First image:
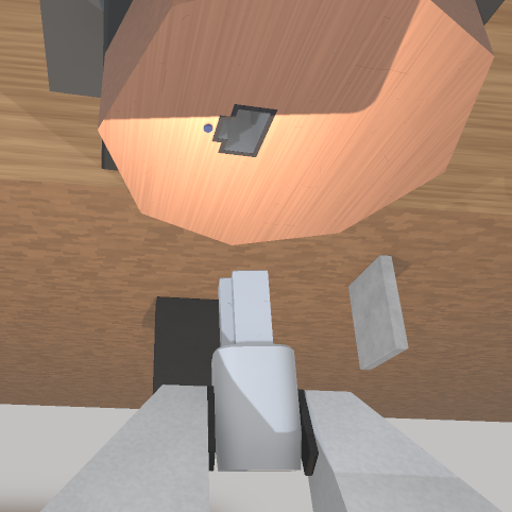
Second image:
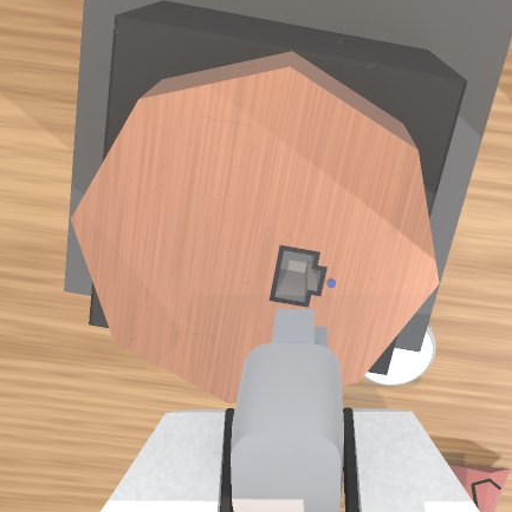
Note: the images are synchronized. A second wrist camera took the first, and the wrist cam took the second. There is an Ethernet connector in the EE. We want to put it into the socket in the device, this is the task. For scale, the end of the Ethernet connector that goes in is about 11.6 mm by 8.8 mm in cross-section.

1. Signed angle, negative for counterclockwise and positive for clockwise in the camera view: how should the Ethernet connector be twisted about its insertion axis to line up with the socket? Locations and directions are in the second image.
10°
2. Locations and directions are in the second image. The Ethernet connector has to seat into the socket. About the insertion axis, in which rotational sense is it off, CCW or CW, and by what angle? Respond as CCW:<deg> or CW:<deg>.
CCW:10
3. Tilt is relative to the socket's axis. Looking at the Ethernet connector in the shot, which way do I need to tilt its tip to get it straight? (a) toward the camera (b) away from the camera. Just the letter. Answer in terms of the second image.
a
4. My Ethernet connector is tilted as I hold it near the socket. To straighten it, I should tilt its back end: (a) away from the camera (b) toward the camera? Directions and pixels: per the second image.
a
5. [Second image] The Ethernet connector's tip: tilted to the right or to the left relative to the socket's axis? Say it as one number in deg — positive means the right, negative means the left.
1
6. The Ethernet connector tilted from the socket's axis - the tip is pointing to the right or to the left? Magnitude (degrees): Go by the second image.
right, 1°
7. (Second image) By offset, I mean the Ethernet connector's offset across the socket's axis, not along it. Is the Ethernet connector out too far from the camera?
No
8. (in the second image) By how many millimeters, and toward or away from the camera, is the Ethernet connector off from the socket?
5.1 mm toward the camera.
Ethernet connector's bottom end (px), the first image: (246, 282)
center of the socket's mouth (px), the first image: (246, 132)
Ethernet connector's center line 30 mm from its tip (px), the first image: (255, 435)
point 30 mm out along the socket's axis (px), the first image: (252, 252)
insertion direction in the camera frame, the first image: [0.02, -0.92, 0.38]
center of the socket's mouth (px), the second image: (294, 276)
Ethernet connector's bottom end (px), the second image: (295, 338)
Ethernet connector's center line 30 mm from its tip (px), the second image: (287, 451)
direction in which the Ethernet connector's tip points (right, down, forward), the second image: [0.04, -0.30, 0.95]
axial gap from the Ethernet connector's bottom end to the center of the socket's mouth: 33.9 mm
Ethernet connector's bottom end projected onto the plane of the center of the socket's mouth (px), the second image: (298, 256)
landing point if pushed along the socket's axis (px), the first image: (239, 149)
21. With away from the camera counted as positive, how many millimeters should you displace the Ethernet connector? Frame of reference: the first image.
-4.9 mm
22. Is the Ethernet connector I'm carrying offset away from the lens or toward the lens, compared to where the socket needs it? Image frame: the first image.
It's offset away from the lens.
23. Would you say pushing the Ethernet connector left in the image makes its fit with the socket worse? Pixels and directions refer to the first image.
Yes
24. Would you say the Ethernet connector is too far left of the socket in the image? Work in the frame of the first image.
Yes
